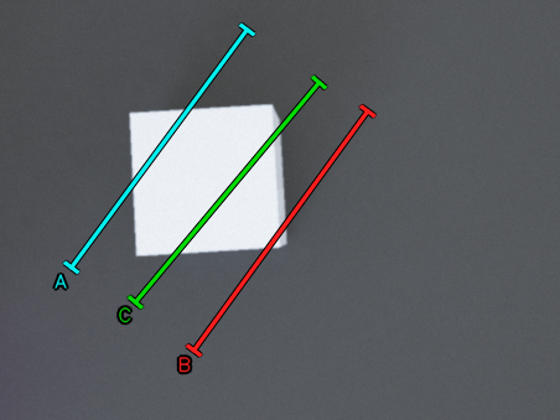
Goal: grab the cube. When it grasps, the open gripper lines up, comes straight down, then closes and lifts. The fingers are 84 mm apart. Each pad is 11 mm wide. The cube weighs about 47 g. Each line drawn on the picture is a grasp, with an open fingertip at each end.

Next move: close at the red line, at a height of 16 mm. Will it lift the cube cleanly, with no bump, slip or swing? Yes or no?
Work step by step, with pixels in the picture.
Open fingertips: [193, 350] and [367, 111]
Way in: clear.
The fingers overlap it by 21 mm from their tips.
They meet a corner or a slope.
That's too steep for friction to hold.
Answer: No
